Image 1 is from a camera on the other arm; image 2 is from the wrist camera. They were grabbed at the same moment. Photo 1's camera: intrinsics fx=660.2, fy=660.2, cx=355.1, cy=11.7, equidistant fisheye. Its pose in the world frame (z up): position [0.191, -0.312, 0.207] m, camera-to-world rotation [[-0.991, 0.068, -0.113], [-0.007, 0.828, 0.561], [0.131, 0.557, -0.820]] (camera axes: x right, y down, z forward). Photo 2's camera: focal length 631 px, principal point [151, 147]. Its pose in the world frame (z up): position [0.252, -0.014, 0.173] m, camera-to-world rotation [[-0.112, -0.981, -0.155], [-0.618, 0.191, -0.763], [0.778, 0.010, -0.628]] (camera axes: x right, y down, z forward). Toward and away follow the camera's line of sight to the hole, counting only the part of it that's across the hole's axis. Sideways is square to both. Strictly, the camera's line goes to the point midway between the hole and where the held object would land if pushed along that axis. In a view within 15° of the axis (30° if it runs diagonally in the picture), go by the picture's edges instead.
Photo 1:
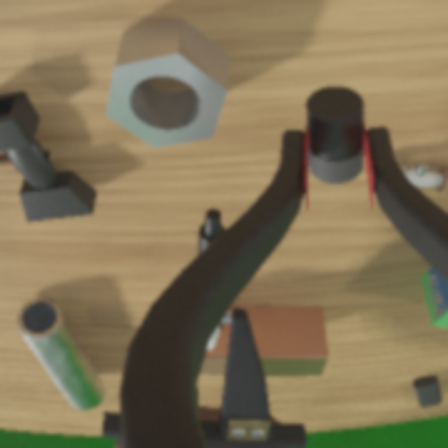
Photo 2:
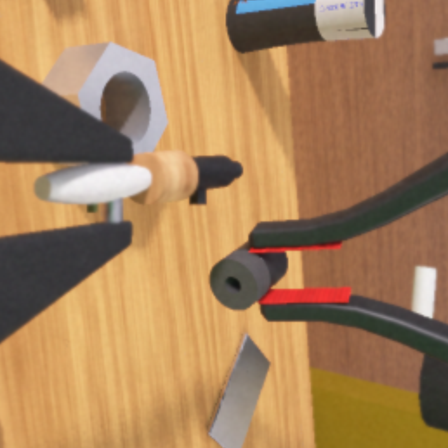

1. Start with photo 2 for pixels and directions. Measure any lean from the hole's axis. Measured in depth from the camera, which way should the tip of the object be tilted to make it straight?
Toward the camera

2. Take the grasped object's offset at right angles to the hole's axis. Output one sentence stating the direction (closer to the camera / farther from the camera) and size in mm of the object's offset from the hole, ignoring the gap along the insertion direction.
The object is 27.8 mm closer to the camera.

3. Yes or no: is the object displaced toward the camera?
Yes

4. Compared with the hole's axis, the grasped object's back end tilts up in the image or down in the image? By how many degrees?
up, 9°

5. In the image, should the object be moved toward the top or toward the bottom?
Bottom

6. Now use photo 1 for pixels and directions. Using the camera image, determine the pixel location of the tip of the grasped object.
[213, 214]

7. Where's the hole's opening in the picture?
[336, 165]

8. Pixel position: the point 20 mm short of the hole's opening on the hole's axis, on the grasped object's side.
[337, 210]

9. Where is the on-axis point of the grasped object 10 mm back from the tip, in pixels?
[212, 235]

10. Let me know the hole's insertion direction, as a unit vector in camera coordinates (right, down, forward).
[0.00, -0.87, -0.50]

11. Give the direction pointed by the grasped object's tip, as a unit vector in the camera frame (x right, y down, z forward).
[0.17, -0.87, -0.47]

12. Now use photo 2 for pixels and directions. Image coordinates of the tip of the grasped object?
[235, 169]

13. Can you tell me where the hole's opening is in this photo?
[232, 285]

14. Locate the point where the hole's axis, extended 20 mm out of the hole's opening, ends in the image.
[199, 311]

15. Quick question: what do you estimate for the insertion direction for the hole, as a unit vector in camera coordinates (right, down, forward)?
[0.56, -0.19, 0.81]

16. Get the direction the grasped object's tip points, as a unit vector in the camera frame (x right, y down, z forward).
[0.57, -0.01, 0.82]

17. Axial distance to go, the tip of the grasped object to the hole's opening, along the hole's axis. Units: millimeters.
8.1 mm

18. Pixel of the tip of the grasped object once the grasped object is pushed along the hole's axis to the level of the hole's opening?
[248, 163]

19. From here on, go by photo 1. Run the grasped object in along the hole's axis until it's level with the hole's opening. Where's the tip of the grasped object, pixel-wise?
[209, 195]
